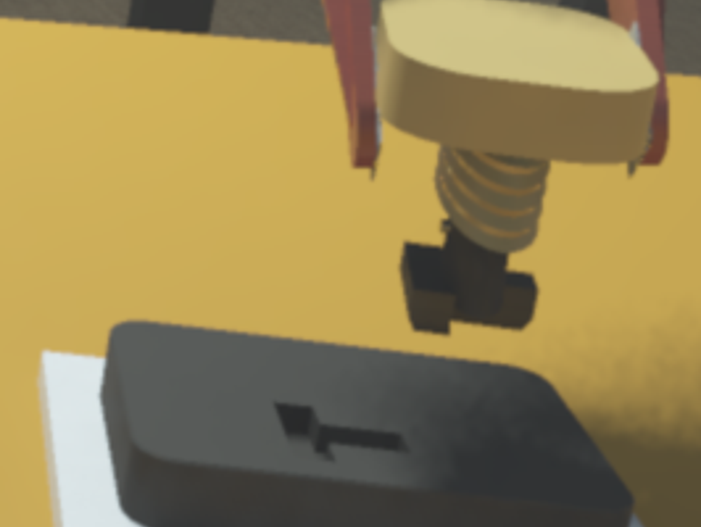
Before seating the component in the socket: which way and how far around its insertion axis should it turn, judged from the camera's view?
counterclockwise 9°

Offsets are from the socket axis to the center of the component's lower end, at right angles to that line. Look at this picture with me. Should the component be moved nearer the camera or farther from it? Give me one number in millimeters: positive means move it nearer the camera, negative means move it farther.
+7.4 mm

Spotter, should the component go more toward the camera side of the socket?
Yes

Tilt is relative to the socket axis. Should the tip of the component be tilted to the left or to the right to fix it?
The tip should be tilted to the left.

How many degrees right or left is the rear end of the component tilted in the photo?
2° left.

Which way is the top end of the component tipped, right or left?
It's tipped left.

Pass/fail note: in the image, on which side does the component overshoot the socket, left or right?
Right

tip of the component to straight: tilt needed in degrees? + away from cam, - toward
-3°

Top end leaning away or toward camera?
toward
